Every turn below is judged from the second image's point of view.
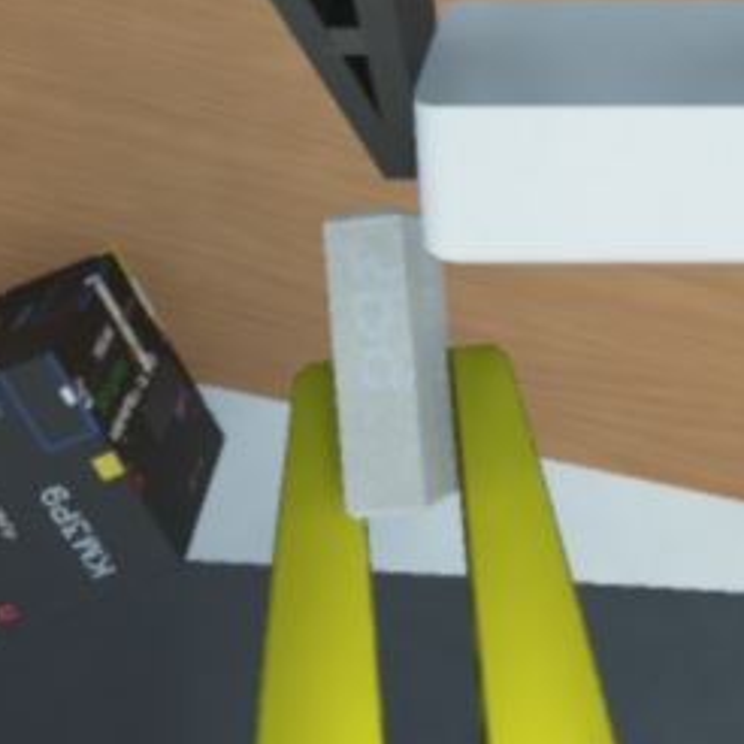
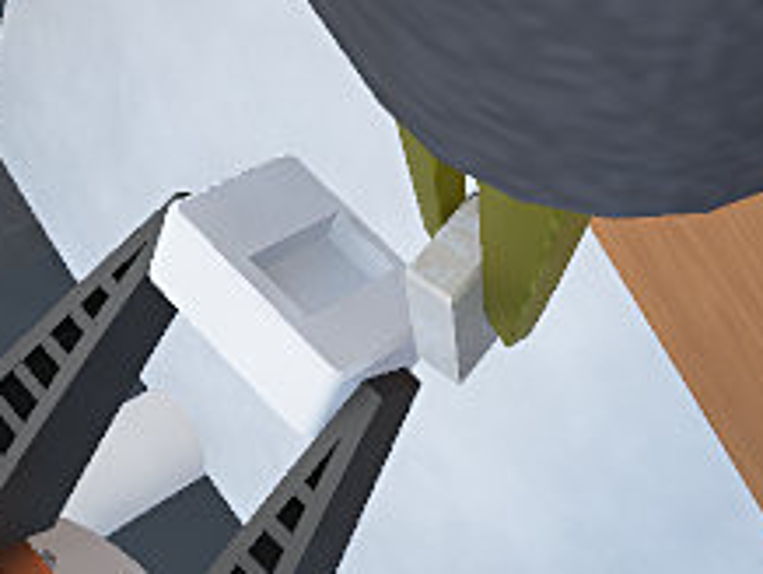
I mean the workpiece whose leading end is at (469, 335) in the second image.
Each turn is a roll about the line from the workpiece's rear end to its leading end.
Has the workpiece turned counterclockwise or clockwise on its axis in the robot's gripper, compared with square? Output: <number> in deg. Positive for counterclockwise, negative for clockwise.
+21
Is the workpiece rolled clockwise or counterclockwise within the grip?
Counterclockwise
